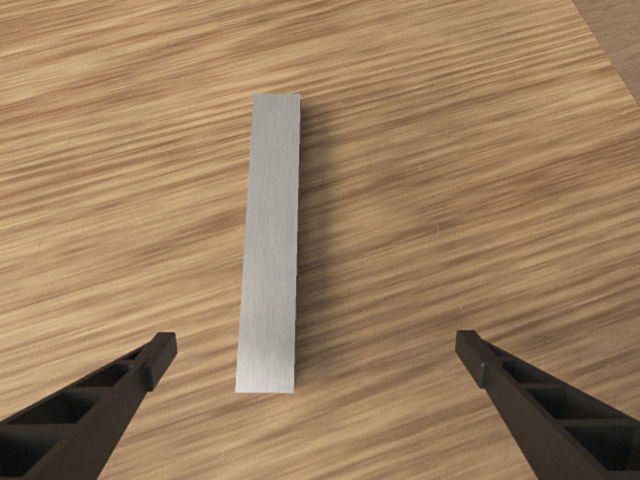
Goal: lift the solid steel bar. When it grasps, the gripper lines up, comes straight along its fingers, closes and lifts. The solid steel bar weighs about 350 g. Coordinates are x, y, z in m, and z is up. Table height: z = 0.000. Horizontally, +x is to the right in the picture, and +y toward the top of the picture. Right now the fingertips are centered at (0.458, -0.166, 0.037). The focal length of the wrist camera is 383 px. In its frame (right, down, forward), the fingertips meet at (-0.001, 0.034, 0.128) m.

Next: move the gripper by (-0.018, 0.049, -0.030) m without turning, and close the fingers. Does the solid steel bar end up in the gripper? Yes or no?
Yes
